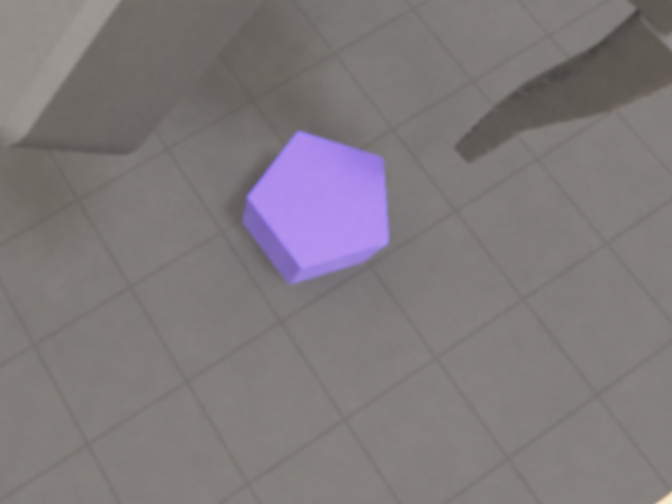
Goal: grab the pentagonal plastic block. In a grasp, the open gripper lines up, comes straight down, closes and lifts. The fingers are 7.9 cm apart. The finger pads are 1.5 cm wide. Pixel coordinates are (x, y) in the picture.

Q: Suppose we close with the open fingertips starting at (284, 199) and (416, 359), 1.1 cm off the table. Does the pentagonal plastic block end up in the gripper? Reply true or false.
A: false
